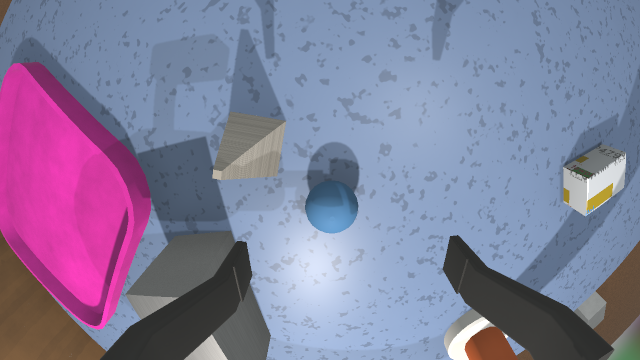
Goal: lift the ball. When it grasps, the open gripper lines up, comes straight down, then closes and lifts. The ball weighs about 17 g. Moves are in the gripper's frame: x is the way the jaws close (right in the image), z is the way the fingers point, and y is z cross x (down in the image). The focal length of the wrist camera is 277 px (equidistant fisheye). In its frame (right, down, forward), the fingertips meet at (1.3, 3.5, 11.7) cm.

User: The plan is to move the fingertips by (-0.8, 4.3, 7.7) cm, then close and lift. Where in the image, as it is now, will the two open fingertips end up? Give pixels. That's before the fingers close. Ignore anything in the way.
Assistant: (271, 247) and (389, 245)

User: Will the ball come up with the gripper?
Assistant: No
